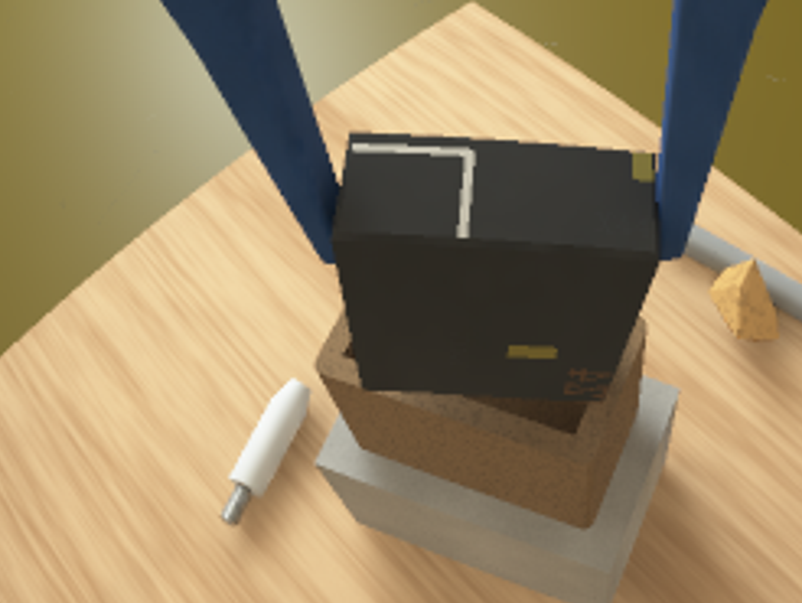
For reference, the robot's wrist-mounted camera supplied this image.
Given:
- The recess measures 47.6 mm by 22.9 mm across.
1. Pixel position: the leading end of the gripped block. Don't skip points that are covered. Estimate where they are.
(485, 352)
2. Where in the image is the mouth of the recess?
(478, 343)
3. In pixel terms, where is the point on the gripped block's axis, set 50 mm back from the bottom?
(500, 190)
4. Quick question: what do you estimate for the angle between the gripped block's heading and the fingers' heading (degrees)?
9°
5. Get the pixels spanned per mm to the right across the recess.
5.3
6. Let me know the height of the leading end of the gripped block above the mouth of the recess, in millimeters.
6.1 mm
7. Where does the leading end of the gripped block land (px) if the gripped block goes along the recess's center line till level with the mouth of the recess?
(488, 367)
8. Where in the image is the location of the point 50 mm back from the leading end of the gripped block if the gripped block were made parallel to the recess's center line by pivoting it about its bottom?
(448, 174)
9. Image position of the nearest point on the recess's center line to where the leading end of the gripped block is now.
(475, 326)
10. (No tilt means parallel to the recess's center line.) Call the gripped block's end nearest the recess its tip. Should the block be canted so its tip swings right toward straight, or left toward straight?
Right
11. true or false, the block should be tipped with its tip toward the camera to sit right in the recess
true
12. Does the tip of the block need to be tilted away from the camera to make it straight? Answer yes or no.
no
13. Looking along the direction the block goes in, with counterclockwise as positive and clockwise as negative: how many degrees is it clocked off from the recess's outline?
20°
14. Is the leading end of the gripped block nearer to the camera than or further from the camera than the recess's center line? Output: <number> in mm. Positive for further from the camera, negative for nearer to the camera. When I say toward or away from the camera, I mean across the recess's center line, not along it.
-5.7
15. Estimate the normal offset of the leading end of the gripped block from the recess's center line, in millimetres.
5.7 mm
